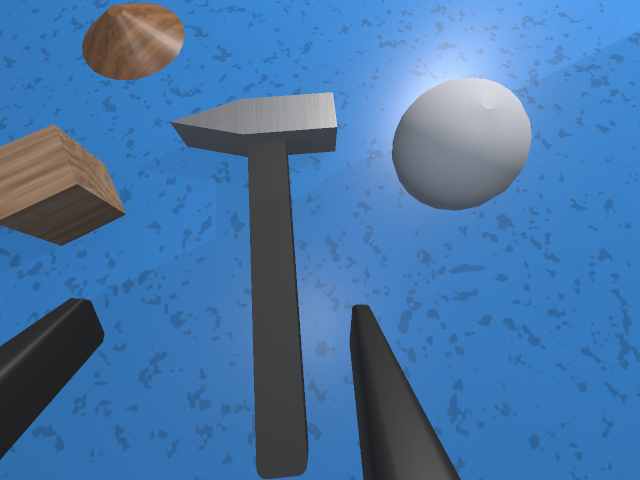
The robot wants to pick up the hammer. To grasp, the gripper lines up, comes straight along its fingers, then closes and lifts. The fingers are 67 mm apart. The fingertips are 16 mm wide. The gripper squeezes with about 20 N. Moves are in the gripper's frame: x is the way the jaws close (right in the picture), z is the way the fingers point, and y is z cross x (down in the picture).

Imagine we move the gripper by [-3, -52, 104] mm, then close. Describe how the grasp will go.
The fingers miss it, and close on air.
